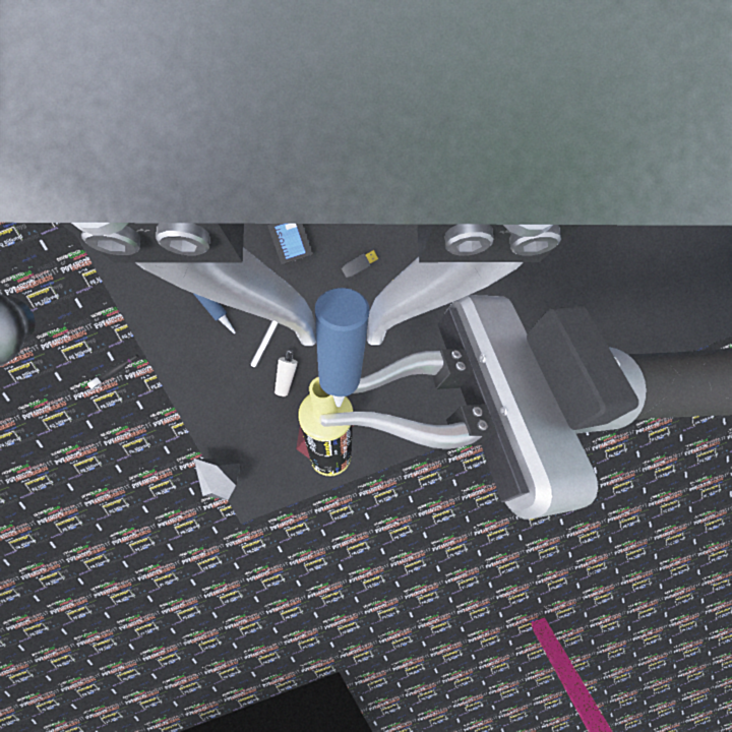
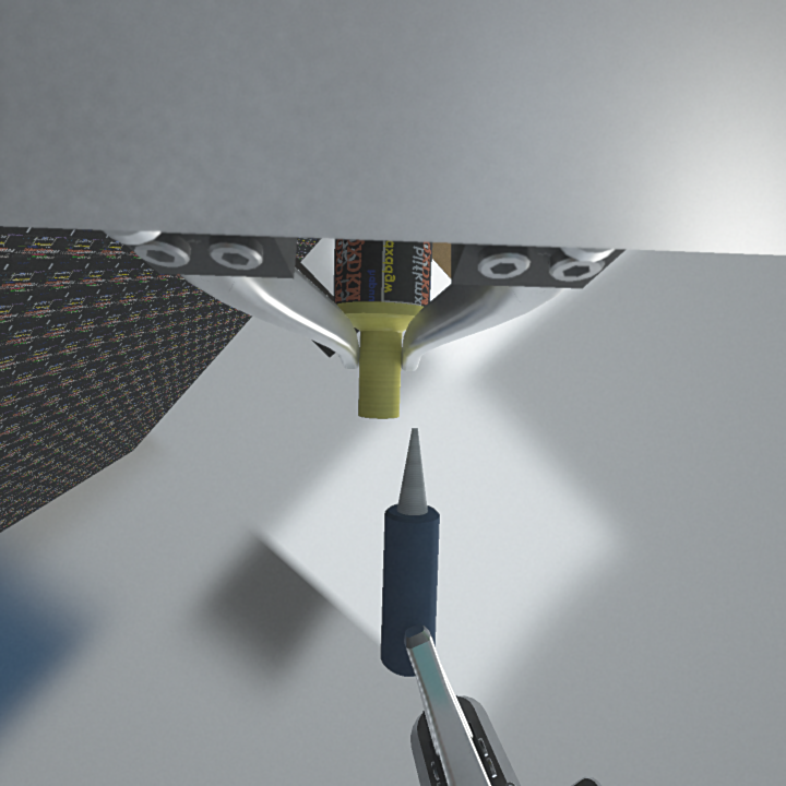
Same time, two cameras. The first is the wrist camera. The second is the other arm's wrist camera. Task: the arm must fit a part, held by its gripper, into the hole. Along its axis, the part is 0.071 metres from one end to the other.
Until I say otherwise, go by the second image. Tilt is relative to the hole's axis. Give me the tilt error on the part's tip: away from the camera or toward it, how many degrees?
Away from the camera, 1.9°
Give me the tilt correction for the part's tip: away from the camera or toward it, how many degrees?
Toward the camera, 1.9°
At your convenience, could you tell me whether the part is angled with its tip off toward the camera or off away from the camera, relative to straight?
Away
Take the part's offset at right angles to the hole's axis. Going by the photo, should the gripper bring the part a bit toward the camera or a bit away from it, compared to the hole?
A bit away from the camera, 5.4 mm.
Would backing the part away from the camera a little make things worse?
No
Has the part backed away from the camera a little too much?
No
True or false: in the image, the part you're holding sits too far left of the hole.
False
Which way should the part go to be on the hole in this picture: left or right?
left
